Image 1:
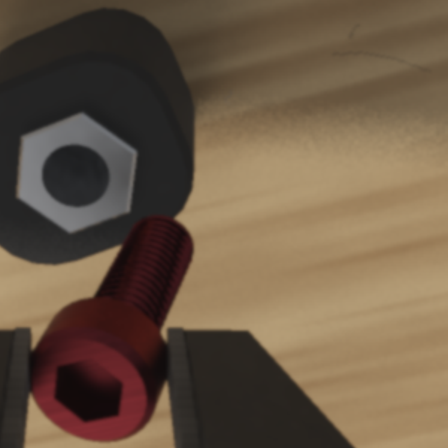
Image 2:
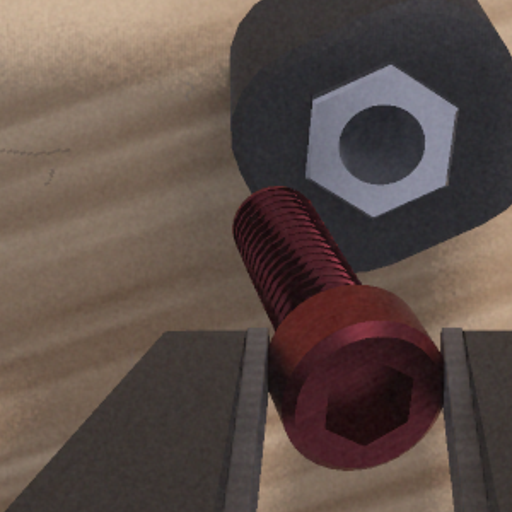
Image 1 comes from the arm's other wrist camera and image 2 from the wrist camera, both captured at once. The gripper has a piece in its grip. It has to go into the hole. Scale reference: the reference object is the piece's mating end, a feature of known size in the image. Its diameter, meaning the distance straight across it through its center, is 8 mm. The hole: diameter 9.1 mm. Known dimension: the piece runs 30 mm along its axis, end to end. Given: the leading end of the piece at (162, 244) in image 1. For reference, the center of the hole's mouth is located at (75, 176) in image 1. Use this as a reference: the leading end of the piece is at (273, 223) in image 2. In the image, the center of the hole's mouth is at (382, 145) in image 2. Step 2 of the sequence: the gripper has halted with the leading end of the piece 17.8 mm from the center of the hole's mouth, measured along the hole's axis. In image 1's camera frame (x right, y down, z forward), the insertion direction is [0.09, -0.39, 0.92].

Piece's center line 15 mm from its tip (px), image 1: (129, 309)
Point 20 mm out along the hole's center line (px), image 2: (407, 233)
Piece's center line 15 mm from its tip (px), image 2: (315, 303)
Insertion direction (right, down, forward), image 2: [-0.09, -0.38, 0.92]
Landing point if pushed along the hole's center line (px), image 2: (266, 146)
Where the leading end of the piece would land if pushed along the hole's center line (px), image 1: (166, 182)

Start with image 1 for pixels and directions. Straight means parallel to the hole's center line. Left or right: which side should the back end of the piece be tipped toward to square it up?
Right

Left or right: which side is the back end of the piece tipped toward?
Left

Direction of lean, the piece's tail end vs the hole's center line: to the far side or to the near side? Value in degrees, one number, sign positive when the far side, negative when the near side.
2.1

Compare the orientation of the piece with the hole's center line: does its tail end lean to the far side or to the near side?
Far side
